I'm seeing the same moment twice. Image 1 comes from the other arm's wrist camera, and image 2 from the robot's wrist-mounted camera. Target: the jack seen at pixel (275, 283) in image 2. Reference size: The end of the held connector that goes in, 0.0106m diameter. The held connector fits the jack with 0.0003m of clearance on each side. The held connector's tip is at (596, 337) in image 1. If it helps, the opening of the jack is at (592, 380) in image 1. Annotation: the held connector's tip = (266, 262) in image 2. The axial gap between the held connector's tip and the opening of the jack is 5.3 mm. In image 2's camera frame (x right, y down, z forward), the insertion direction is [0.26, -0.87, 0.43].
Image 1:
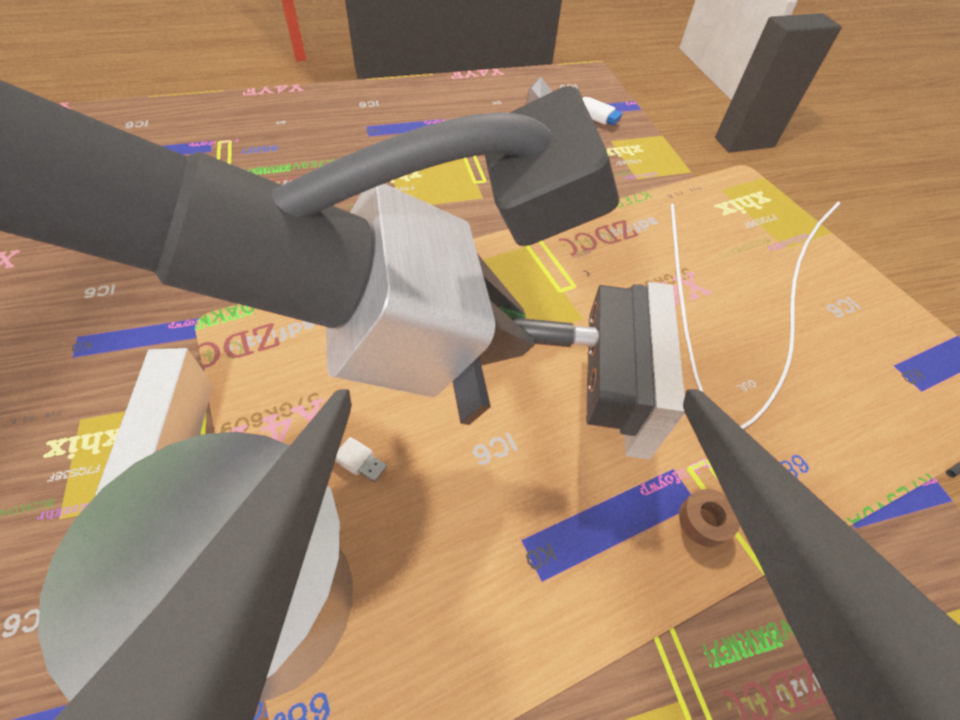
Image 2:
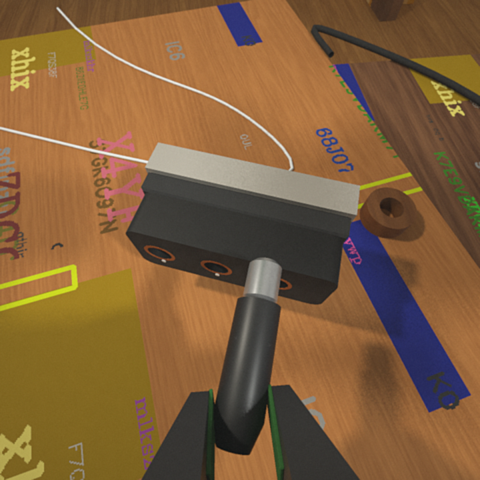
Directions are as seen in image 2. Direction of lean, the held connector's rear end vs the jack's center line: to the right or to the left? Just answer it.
right

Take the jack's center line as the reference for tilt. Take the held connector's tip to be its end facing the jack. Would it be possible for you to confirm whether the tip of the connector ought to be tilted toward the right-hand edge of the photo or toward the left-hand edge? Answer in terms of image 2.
It ought to be tilted toward the right-hand edge.

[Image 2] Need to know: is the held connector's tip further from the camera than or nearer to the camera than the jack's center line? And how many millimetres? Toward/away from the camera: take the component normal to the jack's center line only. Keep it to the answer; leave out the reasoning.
nearer, 32.9 mm

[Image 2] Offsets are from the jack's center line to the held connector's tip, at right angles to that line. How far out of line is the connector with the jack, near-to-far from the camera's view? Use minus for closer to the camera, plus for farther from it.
-32.9 mm
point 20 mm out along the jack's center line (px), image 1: (559, 375)
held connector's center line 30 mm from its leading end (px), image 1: (542, 332)
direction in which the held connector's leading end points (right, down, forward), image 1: [1.00, 0.09, -0.01]
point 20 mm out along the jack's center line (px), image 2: (264, 329)
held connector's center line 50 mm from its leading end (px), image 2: (234, 443)
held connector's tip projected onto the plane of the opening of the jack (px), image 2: (269, 248)
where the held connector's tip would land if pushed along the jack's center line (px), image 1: (606, 339)

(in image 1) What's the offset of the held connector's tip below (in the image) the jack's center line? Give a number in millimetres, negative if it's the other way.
-24.2

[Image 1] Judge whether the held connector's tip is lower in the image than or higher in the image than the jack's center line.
higher
